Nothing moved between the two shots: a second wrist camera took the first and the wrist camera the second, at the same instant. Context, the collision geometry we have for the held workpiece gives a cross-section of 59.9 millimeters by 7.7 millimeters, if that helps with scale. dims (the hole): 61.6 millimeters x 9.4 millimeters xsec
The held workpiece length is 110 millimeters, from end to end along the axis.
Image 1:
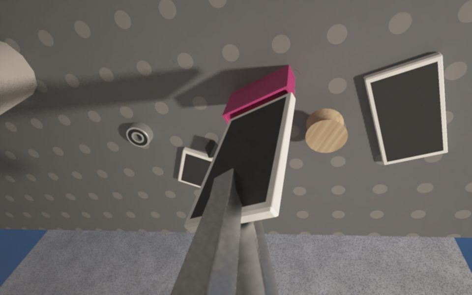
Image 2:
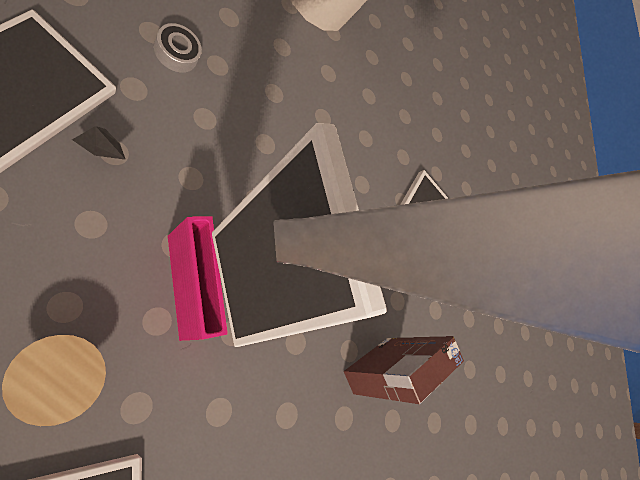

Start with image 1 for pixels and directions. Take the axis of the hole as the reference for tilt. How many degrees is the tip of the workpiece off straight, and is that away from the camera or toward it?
4°, toward the camera

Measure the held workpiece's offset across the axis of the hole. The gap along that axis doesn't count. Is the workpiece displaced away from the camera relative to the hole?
No

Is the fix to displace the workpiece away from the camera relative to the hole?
Yes

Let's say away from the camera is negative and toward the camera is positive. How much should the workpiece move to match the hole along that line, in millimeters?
-9.5 mm

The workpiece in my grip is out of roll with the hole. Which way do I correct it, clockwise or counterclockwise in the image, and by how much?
Clockwise, by 2°.

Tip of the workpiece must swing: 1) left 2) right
1

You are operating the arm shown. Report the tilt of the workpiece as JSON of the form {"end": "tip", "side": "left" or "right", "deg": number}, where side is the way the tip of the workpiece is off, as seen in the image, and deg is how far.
{"end": "tip", "side": "right", "deg": 3}

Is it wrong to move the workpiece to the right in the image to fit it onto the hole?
Yes

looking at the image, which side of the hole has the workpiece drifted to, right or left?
right
